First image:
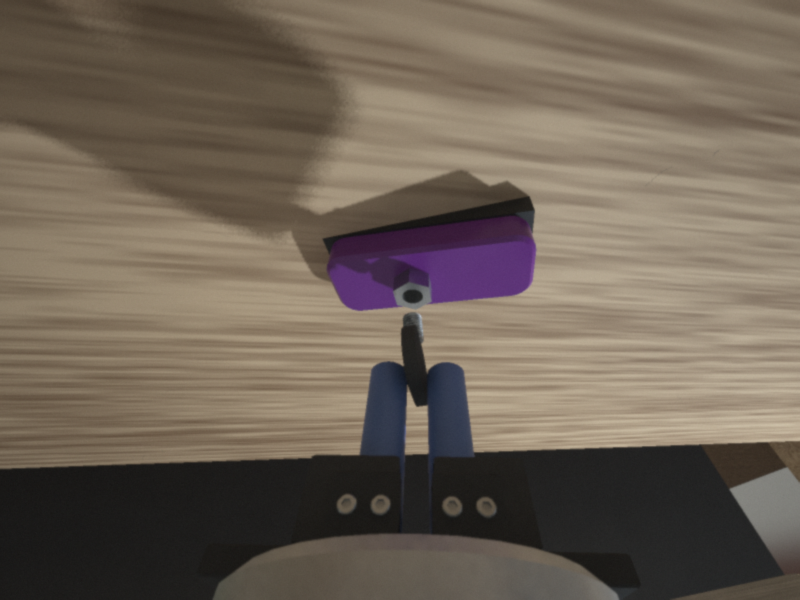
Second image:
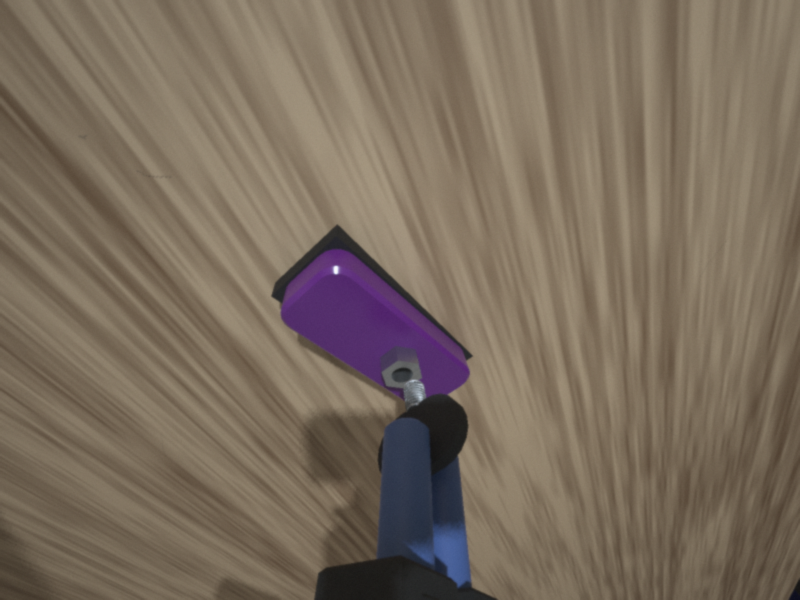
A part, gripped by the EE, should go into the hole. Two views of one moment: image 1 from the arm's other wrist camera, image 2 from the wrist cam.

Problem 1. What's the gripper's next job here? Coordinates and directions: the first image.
Tilt the part's rear end 5° to the left, pivoting on its tip. Move the part 3.9 mm toward the viewer. Then guide it straight in.
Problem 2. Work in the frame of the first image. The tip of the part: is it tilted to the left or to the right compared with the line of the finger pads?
left
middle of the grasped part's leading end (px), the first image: x=412, y=317
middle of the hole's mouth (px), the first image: x=412, y=296
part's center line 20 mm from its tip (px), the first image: x=415, y=359
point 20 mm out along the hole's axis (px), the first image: x=411, y=335
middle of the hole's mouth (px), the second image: x=402, y=375
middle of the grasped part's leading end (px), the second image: x=413, y=386
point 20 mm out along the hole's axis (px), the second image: x=408, y=417
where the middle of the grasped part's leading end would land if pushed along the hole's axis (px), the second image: x=410, y=370
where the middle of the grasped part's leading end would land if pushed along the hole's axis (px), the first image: x=412, y=302
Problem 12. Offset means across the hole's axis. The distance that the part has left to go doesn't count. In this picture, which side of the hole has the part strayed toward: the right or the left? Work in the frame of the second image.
It has strayed toward the right.
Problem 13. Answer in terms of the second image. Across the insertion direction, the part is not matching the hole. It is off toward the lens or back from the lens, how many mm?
Toward the lens, 1.5 mm.
